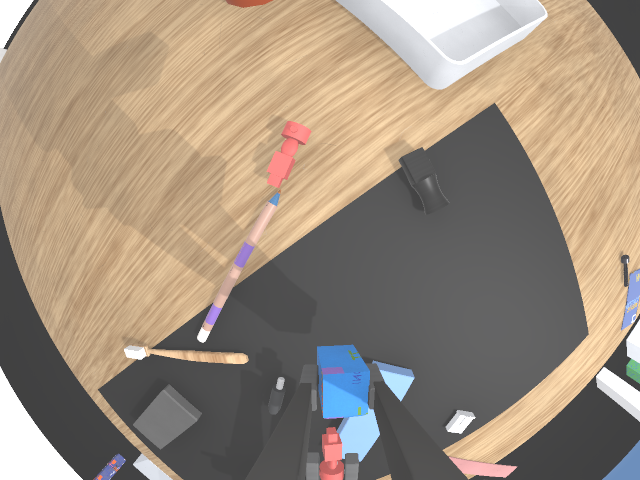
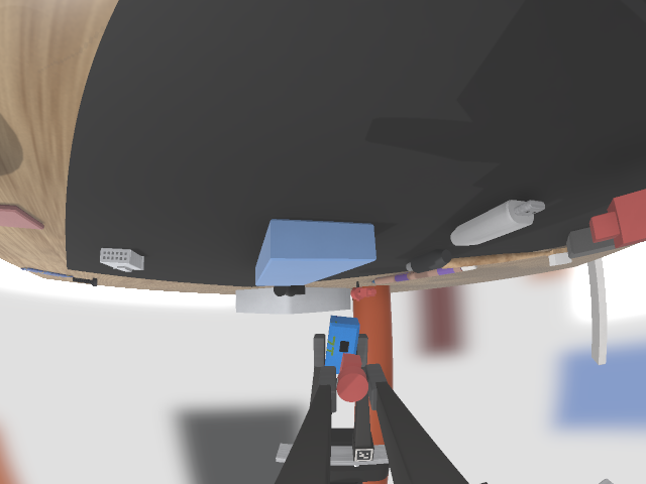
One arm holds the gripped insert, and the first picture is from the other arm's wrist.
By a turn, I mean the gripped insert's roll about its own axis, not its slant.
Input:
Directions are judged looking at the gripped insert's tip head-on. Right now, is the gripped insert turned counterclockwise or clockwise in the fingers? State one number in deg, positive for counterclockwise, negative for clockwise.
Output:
12
